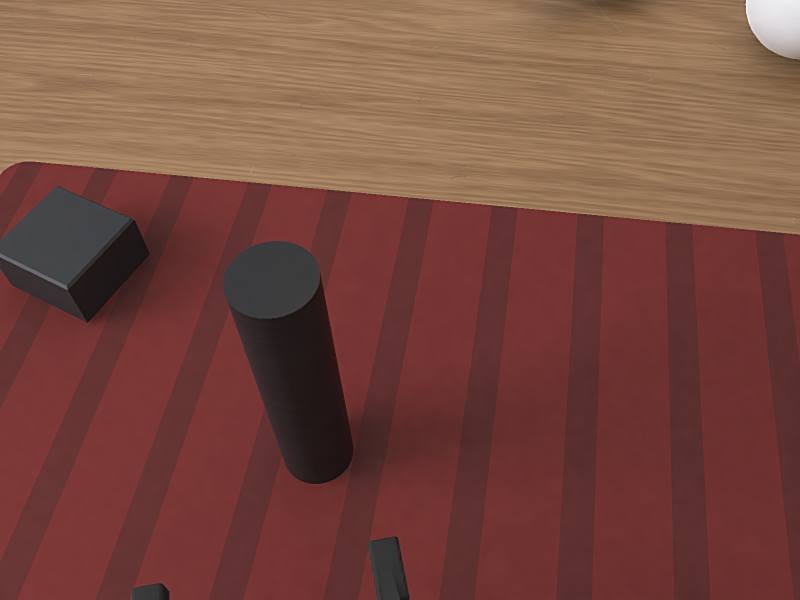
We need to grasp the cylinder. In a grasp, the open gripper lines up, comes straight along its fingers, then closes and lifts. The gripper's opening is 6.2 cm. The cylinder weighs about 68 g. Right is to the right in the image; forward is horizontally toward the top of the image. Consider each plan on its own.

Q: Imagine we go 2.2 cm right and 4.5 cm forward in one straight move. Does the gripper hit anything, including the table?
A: No

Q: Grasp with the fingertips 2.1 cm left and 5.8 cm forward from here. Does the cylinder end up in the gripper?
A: No.

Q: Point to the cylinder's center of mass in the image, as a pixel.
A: (298, 378)

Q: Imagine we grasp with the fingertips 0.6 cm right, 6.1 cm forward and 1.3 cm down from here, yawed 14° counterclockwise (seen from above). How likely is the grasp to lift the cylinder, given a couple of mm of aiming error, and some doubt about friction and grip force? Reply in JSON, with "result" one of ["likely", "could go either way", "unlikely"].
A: {"result": "could go either way"}

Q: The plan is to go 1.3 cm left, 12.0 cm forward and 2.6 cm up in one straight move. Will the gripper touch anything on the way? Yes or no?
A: No
